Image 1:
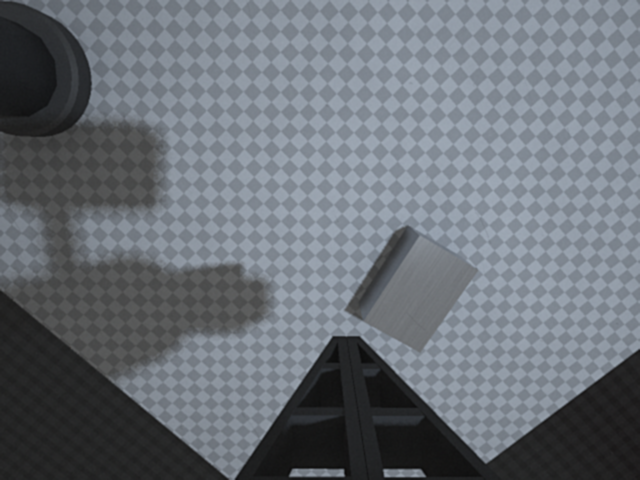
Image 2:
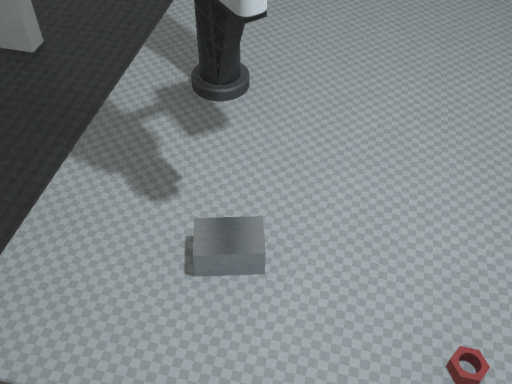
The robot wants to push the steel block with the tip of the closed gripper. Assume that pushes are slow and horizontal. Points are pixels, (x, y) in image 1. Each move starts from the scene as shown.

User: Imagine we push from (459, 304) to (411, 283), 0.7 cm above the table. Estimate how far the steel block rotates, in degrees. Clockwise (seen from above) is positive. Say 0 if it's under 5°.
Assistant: 0

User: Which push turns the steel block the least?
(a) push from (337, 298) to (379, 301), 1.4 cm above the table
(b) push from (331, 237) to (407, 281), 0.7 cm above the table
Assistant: (b)
